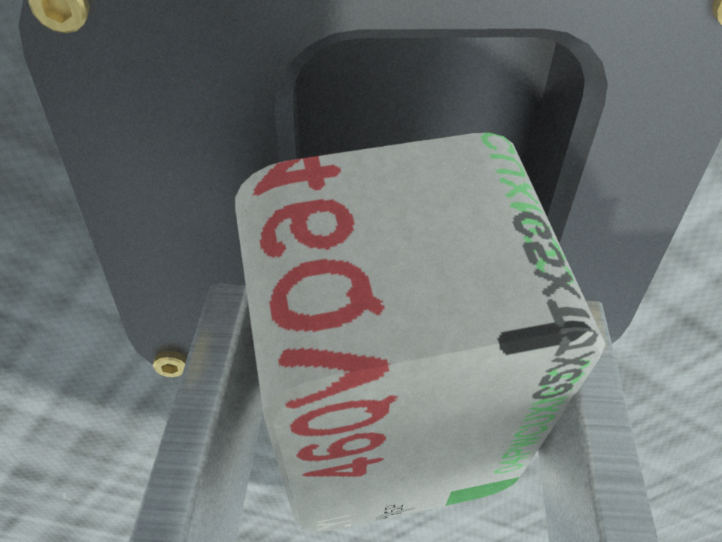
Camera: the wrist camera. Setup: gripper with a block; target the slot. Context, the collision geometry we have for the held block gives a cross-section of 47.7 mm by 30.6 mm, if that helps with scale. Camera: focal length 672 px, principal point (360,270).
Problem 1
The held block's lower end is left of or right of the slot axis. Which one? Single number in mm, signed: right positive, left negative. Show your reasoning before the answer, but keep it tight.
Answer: Leading end at (374,274), slot at (427,224)
Gap along the axis ≈ 7.0 mm
Pushed straight in, it lands at (370,236)
Its miss has a component of 57.6 px left
Scale that way ≈ 7.39 px/mm
Offset = 57.6 / 7.39 = 7.8 mm
So: -7.8
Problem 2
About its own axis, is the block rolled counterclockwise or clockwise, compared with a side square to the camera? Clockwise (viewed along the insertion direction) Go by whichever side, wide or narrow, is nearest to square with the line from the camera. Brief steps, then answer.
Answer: Across its leading end, its midline runs from (261,293) to (482,255)
Square to the camera, that would run from (265,303) to (483,245)
So it's rolled about 9° clockwise
So: clockwise
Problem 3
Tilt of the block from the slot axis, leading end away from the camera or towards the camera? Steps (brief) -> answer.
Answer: Leading end at (374,274)
20 mm back along its center line: (412,418)
If it were straight, that would be at (386,408)
The difference has a component of 18.1 px away from the camera
At about 4.82 px/mm, that's 18.1 / 4.82 = 3.8 mm
Its rear end leans asin(3.8 / 20) = 11° that way, so its leading end points towards the camera
So: towards
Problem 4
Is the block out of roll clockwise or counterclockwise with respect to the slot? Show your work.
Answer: Across its leading end, its midline runs from (261,293) to (482,255)
Matched to the slot, that would run from (261,291) to (481,257)
So it's rolled about 2° counterclockwise
So: counterclockwise
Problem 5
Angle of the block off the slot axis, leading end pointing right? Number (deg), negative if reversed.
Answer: -7
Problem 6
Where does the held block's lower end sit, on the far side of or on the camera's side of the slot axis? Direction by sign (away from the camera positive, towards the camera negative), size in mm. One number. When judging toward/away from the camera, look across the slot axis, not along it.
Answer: 0.8
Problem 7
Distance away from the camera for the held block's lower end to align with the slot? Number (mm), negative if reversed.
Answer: -0.8
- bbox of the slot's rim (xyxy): [288, 45, 606, 345]
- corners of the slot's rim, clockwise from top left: (288,47), (606,45), (516,338), (306,345)
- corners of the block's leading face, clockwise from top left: (234,168), (517,126), (459,338), (278,372)
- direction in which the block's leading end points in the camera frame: [-0.21, -0.81, 0.54]
